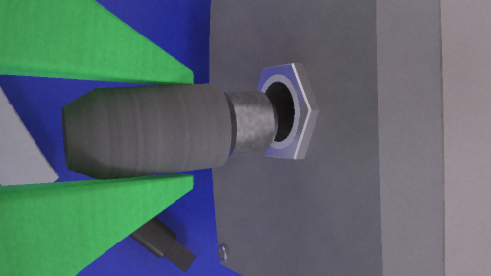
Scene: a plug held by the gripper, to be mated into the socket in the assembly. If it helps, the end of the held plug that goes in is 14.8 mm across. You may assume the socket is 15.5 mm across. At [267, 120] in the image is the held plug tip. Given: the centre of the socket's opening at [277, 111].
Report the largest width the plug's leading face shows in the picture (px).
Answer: 43
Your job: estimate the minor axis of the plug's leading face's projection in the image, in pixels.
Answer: 21
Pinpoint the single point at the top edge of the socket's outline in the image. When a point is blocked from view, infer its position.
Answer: [276, 81]
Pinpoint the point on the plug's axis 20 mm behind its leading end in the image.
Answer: [189, 127]
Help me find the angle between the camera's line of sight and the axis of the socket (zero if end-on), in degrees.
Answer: 56.2
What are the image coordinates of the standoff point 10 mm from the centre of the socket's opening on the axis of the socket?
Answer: [243, 112]
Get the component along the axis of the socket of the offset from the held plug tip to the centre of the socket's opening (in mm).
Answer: 6.1
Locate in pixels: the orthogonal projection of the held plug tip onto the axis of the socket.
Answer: [257, 112]
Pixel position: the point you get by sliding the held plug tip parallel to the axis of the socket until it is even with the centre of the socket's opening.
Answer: [287, 120]
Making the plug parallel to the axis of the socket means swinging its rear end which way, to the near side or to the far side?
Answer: near side
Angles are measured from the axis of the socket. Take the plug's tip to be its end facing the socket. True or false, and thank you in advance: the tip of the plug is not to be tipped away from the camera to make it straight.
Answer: False
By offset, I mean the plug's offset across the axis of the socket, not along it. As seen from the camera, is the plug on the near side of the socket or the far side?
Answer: near
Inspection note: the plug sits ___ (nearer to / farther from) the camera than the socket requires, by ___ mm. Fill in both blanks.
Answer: Nearer to, 4.6 mm
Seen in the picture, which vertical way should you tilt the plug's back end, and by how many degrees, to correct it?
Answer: Up, 2.0°
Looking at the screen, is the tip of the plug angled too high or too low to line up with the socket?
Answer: Too high
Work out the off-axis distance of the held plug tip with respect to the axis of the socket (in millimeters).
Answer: 5.1
